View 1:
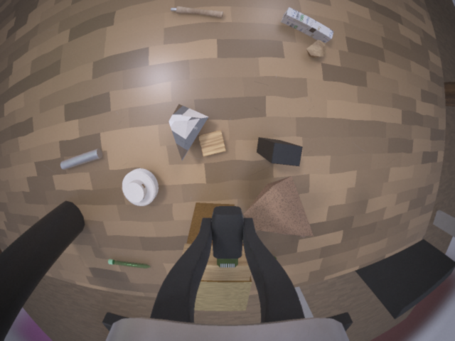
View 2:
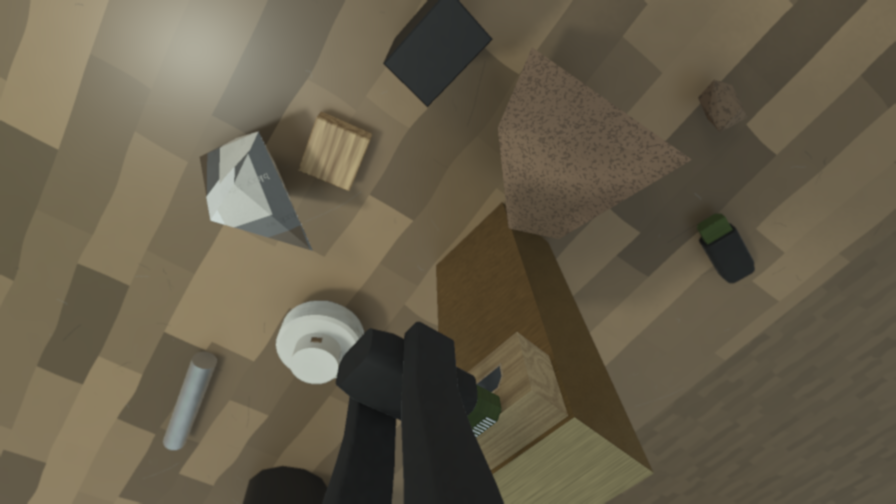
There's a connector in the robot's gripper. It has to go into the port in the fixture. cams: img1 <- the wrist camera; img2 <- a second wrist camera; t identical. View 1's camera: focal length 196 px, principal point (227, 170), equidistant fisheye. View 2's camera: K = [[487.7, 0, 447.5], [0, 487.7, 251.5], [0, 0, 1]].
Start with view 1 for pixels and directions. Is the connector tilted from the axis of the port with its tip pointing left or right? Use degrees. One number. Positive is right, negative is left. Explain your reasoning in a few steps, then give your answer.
Tip at (227, 264)
30 mm back along its center line: (227, 231)
If it were straight, that would be at (230, 230)
The difference has a component of 3.0 px left
At about 1.54 px/mm, that's 3.0 / 1.54 = 1.9 mm
Its back end leans asin(1.9 / 30) = 4° that way, so its tip points right
Answer: 4

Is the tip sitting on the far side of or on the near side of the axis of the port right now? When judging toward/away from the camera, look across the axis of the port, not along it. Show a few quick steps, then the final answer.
View 1: tip at (227, 264), port at (227, 254)
View 2: tip at (484, 420), port at (483, 388)
Let g be the gap along the axis, d the offset away from view 1's camera, and s the offset to the right in view 1
s ≈ 0.6 mm
In view 1 it looks -7.4 mm out along the axis: 0.79 g + 0.62 d = -7.4
In view 2 it looks 7.7 mm across the axis (down is positive): -0.64 d - 0.77 s = 7.7
Solving: g = 0.6 mm, d = -12.8 mm
Answer: Near side

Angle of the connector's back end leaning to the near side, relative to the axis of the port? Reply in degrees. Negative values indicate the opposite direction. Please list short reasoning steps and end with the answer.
If it were straight, the connector would be seen about 49° from end-on
It's seen about 46° from end-on
Its back end leans 49 - 46 = 3° to the near side, so its tip points to the far side
Answer: 3

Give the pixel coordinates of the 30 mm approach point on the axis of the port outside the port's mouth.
(230, 221)

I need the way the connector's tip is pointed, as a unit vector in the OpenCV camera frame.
[0.00, 0.96, 0.29]

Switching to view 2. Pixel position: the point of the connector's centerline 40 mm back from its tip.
(372, 365)

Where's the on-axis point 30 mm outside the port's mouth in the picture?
(412, 340)

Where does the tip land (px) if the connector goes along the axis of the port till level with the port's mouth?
(486, 421)

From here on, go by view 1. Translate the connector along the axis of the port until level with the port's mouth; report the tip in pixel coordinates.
(227, 264)
